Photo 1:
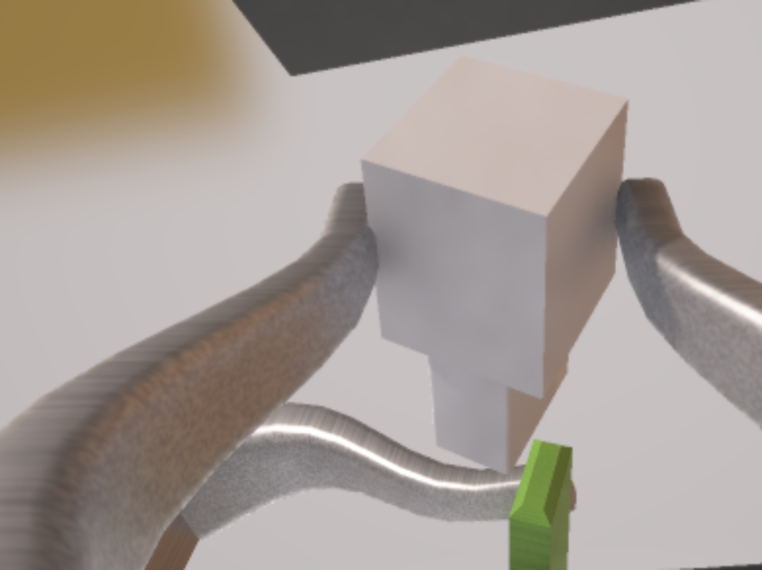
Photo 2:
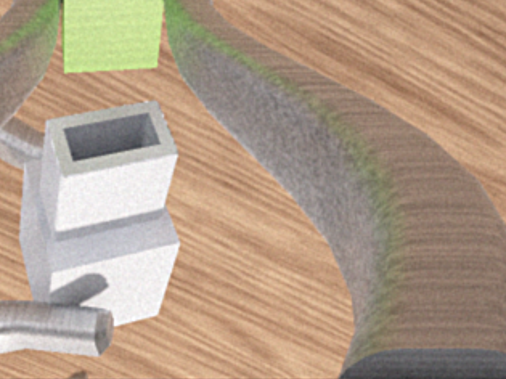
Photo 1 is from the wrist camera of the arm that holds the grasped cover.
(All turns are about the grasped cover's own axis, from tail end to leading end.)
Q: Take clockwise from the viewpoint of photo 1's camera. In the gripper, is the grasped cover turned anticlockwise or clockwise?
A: clockwise
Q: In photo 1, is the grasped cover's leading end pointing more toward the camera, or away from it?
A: away
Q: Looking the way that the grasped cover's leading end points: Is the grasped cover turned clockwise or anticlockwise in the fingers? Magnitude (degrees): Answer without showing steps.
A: clockwise, 27°
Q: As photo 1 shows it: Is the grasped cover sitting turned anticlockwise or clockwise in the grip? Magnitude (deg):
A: clockwise, 27°
